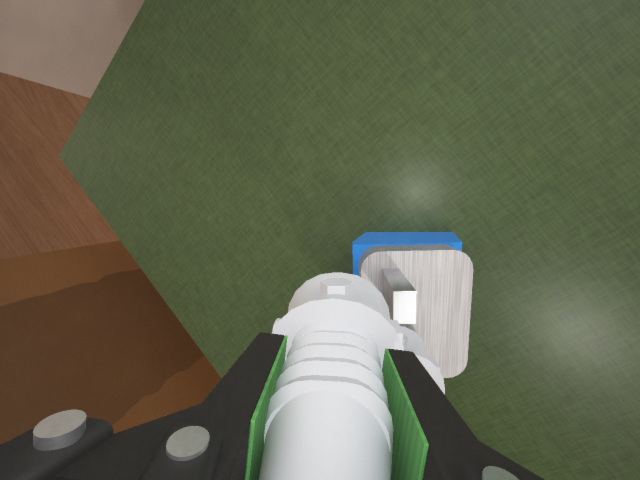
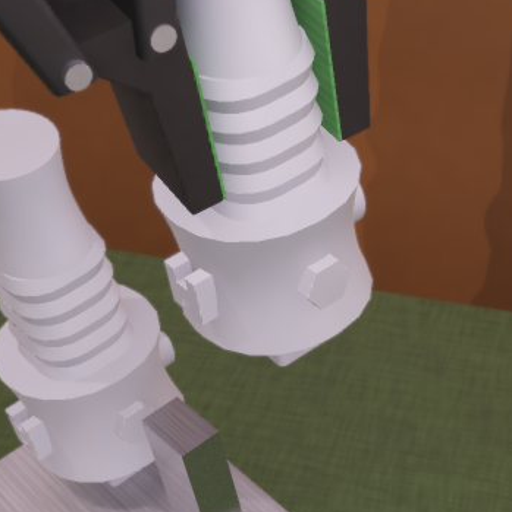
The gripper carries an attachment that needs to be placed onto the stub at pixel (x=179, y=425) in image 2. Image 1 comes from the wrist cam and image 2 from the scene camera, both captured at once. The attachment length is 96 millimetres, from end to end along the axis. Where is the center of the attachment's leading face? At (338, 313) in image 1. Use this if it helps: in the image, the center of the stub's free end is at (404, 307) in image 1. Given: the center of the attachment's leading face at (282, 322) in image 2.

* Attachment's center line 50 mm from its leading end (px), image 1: (332, 390)
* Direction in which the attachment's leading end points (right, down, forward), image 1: [0.09, -0.16, 0.98]
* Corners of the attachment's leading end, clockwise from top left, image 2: (218, 316), (281, 279), (346, 328), (282, 369)
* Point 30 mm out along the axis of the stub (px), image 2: (147, 326)
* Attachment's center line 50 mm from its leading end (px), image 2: (248, 132)
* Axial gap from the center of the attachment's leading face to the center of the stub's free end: 0.0116 m
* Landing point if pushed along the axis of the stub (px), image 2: (290, 359)
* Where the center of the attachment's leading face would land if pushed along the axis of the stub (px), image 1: (339, 303)

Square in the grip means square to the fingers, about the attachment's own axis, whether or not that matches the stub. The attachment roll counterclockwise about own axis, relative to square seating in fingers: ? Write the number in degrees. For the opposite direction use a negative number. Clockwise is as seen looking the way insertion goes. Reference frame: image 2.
7

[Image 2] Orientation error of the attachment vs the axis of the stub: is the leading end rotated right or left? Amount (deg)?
Left, 2 degrees

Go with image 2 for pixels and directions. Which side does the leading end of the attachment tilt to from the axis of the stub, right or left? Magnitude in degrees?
Left, 2 degrees

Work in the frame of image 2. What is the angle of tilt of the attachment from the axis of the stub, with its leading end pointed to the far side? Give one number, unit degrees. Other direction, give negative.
1

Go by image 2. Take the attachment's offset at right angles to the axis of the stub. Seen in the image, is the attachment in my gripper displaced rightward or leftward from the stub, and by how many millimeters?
Rightward, 27.8 mm

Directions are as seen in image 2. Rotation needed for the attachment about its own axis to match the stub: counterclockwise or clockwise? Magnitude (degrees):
Counterclockwise, 2 degrees

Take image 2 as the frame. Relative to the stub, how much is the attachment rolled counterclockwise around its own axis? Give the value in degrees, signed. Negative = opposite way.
-2

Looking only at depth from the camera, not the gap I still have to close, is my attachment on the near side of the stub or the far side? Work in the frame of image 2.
It's on the far side.

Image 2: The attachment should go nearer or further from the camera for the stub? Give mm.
Nearer, 11.7 mm.

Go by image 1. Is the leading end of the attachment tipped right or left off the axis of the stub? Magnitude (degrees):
Right, 1 degree
